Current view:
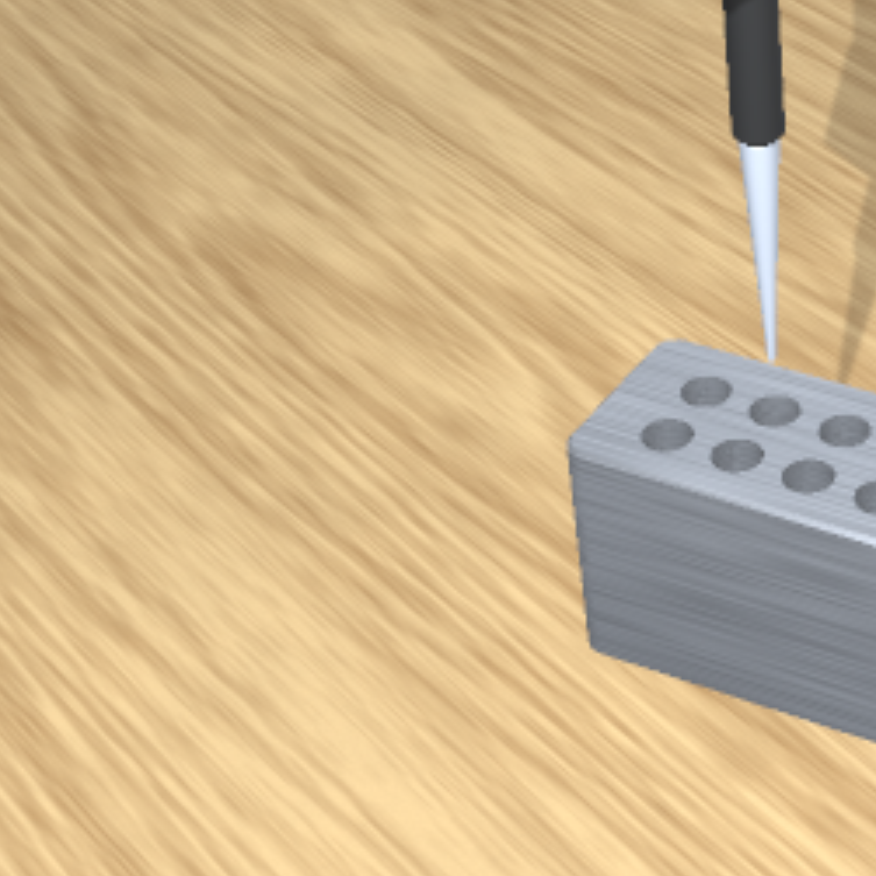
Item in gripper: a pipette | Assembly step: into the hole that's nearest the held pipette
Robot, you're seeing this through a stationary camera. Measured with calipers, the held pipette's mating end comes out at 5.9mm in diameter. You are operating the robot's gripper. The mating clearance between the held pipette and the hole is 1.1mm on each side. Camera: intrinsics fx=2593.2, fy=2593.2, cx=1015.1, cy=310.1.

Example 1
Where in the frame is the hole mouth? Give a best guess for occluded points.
(774, 411)
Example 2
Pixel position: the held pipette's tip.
(771, 359)
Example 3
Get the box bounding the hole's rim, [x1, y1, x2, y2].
[748, 395, 800, 427]
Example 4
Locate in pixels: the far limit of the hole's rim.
(773, 395)
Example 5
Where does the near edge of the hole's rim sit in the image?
(775, 427)
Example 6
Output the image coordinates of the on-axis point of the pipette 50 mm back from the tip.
(754, 70)
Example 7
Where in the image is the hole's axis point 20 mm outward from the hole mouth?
(768, 303)
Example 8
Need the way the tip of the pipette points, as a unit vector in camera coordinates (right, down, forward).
[-0.01, 0.82, 0.58]
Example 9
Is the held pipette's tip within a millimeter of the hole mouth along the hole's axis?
no
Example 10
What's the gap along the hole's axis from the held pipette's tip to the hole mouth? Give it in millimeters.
10 mm
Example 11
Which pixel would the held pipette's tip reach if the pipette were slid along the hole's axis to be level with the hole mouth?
(774, 413)
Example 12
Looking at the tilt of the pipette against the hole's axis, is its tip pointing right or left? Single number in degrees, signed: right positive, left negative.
0
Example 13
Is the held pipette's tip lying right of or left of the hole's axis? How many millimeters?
0 mm
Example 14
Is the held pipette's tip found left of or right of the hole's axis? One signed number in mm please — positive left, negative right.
0
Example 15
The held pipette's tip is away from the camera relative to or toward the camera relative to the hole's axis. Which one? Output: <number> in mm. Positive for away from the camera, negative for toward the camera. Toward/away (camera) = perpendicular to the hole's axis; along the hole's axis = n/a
-1
